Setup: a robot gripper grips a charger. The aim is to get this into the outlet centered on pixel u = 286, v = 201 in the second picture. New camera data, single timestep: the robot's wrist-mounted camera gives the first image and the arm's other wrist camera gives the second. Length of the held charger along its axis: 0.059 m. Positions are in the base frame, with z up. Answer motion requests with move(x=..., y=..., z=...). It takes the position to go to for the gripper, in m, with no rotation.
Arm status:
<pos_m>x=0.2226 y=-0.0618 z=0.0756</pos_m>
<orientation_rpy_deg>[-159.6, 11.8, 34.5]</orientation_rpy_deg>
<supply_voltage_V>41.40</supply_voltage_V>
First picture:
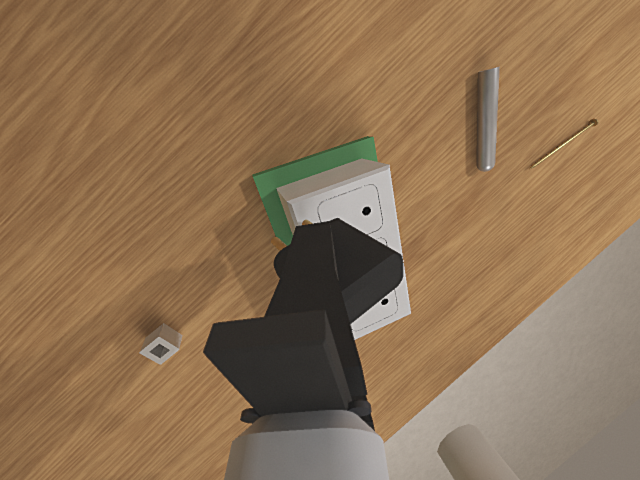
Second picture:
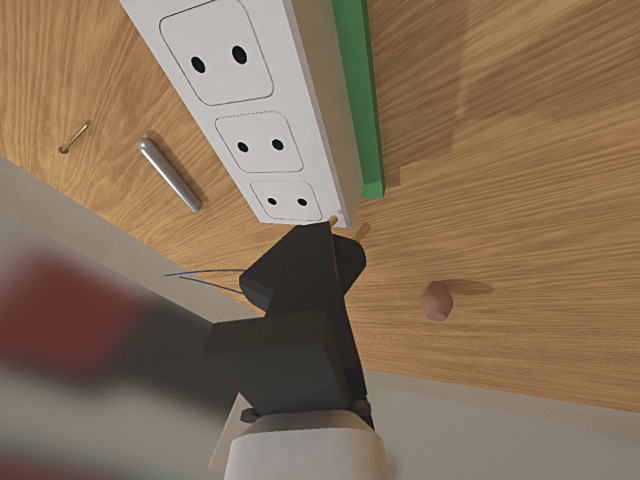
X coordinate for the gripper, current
0.2226

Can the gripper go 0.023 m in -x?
move(x=0.1996, y=-0.0618, z=0.0756)

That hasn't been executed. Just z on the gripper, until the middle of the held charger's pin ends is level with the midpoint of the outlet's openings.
move(x=0.2226, y=-0.0618, z=0.0700)
